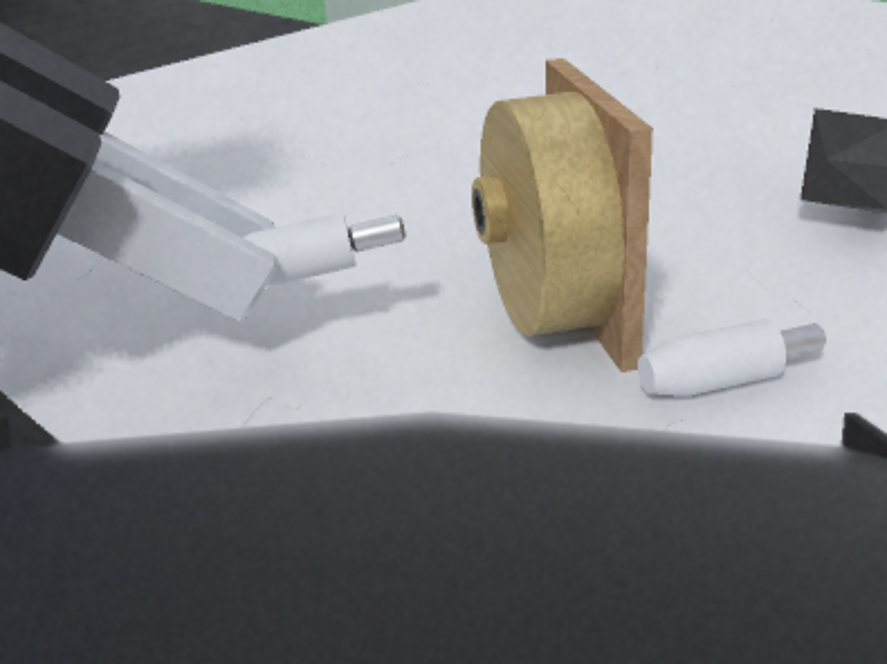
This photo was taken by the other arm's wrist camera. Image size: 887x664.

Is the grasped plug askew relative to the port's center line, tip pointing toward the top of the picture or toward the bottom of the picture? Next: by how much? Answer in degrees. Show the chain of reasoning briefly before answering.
Tip at (403, 227)
20 mm back along its center line: (305, 249)
If it were straight, that would be at (303, 241)
The difference has a component of 8.7 px toward the bottom of the picture
At about 5.14 px/mm, that's 8.7 / 5.14 = 1.7 mm
Its tail end leans asin(1.7 / 20) = 5° that way, so its tip points toward the top of the picture
So: up, 5 deg
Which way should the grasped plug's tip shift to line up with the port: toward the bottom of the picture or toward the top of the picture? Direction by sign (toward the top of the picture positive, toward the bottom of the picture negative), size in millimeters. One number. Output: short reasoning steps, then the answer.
Tip at (403, 227), port at (478, 211)
Gap along the axis ≈ 16.0 mm
Pushed straight in, it lands at (481, 216)
Its miss has a component of 5.1 px toward the bottom of the picture
Scale that way ≈ 4.99 px/mm
Offset = 5.1 / 4.99 = 1.0 mm
So: +1.0
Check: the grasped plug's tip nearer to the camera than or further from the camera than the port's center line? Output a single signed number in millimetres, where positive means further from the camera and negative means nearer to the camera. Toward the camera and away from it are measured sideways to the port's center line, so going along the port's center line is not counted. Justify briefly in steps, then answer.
Tip at (403, 227), port at (478, 211)
Gap along the axis ≈ 16.0 mm
Pushed straight in, it lands at (481, 216)
Its miss has a component of 2.2 px nearer to the camera
Scale that way ≈ 1.04 px/mm
Offset = 2.2 / 1.04 = 2.1 mm
So: -2.1
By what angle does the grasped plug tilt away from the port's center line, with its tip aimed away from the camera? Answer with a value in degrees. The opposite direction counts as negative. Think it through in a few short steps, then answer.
If it were straight, the grasped plug would be seen about 82° from end-on
It's seen about 88° from end-on
Its tail end leans 88 - 82 = 6° further from the camera, so its tip points nearer to the camera
So: -6
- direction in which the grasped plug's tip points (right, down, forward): [0.97, -0.23, 0.05]
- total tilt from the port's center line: 8 deg
